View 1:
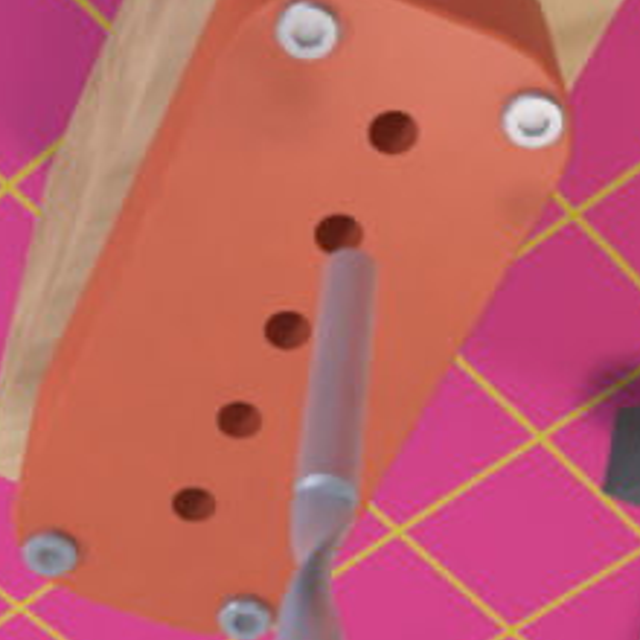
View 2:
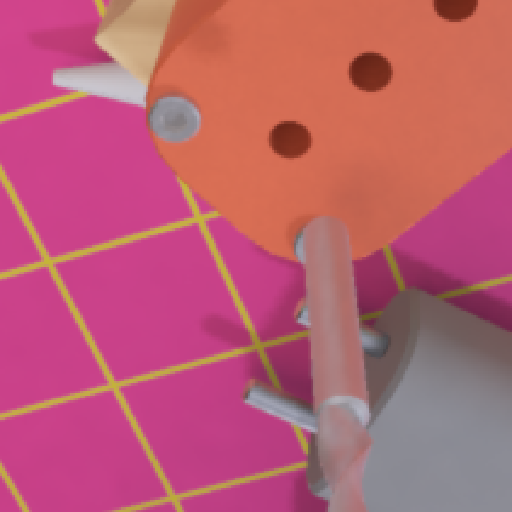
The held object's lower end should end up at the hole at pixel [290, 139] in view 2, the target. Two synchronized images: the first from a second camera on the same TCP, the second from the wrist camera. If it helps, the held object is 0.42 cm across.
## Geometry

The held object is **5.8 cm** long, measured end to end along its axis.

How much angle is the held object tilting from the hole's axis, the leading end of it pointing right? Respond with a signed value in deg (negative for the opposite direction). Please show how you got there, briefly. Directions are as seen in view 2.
Leading end at (325, 233)
30 mm back along its center line: (345, 453)
If it were straight, that would be at (308, 451)
The difference has a component of 37.0 px right
At about 13.56 px/mm, that's 37.0 / 13.56 = 2.7 mm
Its tail end leans asin(2.7 / 30) = 5° that way, so its leading end points left
Final answer: -5

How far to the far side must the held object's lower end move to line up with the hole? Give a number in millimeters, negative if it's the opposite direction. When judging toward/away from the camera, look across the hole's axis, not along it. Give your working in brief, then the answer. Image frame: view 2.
View 2: leading end at (325, 233), hole at (290, 139)
View 1: leading end at (351, 267), hole at (393, 133)
Let g be the gap along the axis, d the offset away from view 2's camera, and s the offset to the right in view 2
s ≈ 4.3 mm
In view 2 it looks 8.0 mm out along the axis: 0.49 g + 0.87 d - 0.03 s = 8.0
In view 1 it looks 10.0 mm out along the axis: 0.49 g - 0.85 d + 0.17 s = 10.0
Solving: g = 17.8 mm, d = -0.7 mm
Final answer: +0.7

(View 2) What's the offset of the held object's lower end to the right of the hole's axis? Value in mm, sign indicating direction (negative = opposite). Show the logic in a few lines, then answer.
Leading end at (325, 233), hole at (290, 139)
Gap along the axis ≈ 17.8 mm
Pushed straight in, it lands at (332, 138)
Its miss has a component of 42.4 px right
Scale that way ≈ 9.84 px/mm
Offset = 42.4 / 9.84 = 4.3 mm
Final answer: +4.3
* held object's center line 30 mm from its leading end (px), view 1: (320, 544)
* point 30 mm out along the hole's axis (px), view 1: (411, 342)
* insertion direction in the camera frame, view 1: [0.02, -0.48, 0.88]
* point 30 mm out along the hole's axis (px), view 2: (268, 311)
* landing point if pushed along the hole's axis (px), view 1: (346, 151)

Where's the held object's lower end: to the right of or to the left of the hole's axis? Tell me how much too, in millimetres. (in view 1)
left, 4.1 mm

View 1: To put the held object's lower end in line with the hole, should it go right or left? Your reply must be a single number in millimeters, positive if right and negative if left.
+4.1

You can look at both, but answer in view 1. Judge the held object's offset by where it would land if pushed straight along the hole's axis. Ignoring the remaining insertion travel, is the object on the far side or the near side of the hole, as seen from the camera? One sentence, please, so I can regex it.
It is on the far side.

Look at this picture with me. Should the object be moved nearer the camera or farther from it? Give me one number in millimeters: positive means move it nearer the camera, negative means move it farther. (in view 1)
+1.5 mm

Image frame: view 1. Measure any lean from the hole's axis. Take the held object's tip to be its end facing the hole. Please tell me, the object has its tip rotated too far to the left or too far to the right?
Too far to the right.

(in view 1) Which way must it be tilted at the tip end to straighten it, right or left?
left
